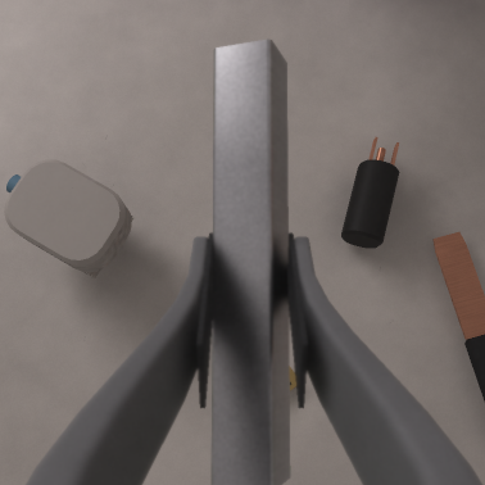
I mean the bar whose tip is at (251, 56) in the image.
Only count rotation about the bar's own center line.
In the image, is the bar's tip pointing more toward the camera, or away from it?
away
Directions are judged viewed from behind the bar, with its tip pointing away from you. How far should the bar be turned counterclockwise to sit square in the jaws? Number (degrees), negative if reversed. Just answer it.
-19.5
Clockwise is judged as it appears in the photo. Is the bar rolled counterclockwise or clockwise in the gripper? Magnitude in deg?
counterclockwise, 19.5°
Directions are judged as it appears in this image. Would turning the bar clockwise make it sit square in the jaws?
yes
